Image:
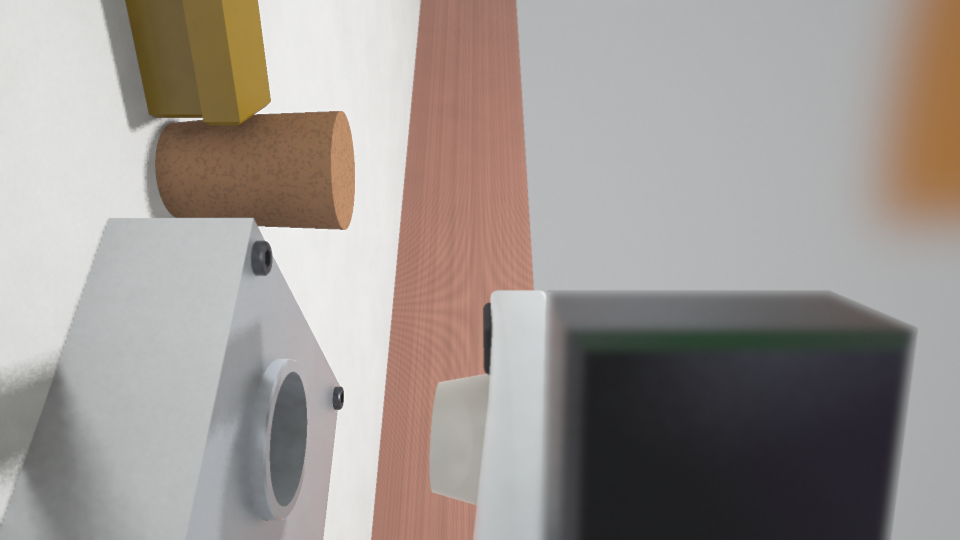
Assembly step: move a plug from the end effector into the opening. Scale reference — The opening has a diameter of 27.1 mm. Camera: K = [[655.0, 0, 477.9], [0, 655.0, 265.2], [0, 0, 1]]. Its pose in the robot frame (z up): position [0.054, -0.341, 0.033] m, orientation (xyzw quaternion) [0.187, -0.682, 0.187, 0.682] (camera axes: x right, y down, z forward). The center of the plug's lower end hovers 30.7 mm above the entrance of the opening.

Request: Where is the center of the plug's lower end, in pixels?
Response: (436, 436)

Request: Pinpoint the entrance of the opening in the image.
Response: (290, 437)

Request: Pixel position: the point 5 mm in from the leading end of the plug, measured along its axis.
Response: (461, 437)

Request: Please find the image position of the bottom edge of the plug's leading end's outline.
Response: (433, 492)

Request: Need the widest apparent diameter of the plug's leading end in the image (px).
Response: 110 px

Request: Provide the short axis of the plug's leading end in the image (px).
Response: 11 px

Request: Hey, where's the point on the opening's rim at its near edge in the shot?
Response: (270, 437)

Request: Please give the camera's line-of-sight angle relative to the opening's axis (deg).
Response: 74°

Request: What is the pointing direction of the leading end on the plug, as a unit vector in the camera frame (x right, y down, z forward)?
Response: [-1.00, -0.03, 0.05]

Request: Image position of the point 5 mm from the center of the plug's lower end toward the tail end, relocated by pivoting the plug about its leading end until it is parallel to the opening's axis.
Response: (461, 436)

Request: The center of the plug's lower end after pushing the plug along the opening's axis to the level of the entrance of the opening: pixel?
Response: (283, 436)

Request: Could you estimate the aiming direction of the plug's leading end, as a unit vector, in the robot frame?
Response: [-0.03, -0.06, -1.00]

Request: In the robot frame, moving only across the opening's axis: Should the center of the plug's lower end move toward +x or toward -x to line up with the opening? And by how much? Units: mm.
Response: -x, 4.9 mm

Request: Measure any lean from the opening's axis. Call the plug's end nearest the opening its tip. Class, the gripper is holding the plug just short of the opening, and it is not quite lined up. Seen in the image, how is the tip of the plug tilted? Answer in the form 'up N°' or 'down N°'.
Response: up 3°

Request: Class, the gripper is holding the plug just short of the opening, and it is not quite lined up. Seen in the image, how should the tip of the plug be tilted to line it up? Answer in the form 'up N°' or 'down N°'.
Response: down 3°

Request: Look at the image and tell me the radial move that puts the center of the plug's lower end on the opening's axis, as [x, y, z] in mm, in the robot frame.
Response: [-4.9, -1.2, 0.0]

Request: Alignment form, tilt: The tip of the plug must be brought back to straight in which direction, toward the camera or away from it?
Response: The tip must be brought back 3° toward the camera.

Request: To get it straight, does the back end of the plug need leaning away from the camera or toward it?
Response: Away from the camera

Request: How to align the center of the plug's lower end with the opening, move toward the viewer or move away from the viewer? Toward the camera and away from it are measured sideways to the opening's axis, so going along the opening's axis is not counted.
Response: Away
